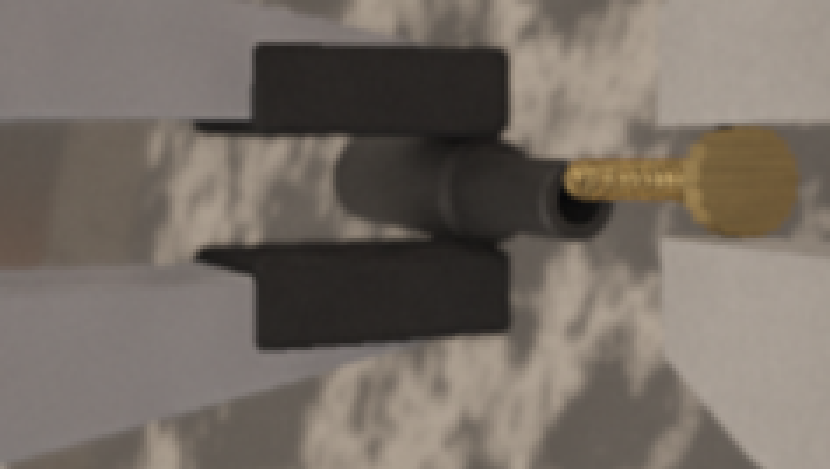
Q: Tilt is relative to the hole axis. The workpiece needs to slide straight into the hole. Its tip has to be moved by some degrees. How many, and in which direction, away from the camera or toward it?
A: 1.5 degrees, toward the camera.
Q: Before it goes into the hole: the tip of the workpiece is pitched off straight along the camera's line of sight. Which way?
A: Away from the lens
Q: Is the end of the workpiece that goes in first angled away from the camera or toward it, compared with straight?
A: away
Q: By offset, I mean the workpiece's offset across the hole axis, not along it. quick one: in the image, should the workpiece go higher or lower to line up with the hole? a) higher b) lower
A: b
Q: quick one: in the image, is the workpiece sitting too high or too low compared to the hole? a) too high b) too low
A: a
